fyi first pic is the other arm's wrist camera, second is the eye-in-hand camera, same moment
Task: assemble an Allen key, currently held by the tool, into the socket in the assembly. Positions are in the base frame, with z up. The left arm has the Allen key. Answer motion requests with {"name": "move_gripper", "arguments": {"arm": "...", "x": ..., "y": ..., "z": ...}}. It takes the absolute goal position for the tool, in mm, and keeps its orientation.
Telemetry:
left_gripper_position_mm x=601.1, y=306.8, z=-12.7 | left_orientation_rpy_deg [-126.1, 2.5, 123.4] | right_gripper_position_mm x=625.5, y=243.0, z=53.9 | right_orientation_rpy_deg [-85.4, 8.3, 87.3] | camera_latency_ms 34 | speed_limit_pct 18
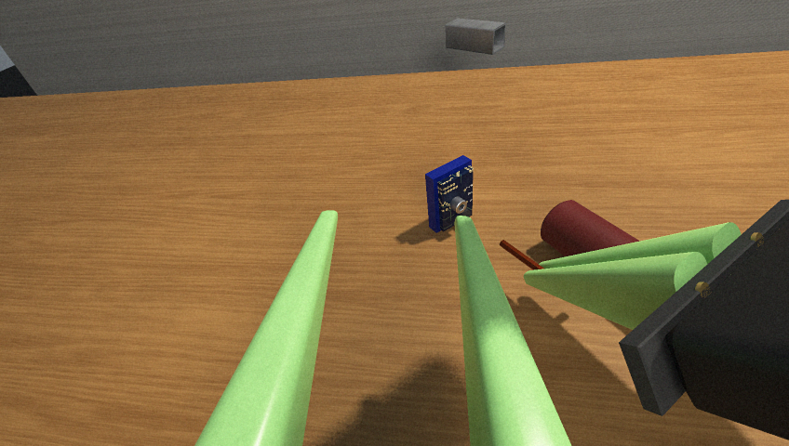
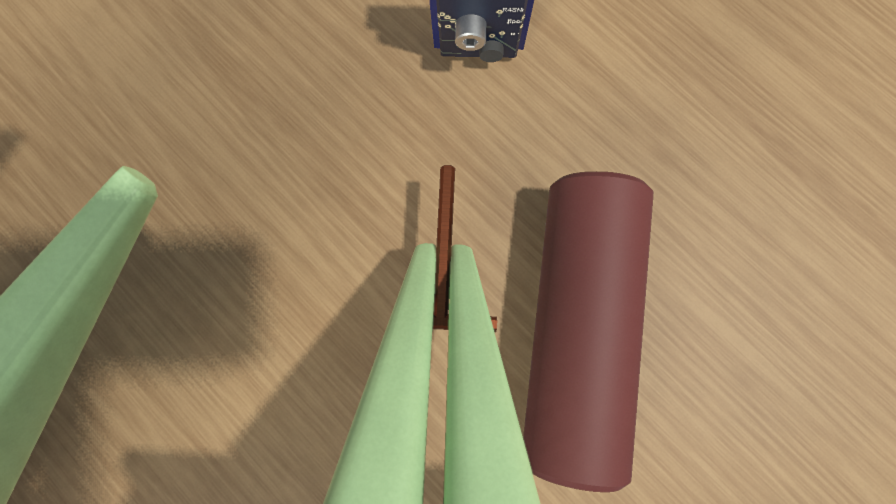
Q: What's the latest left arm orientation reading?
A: [-126.1, 2.5, 123.4]
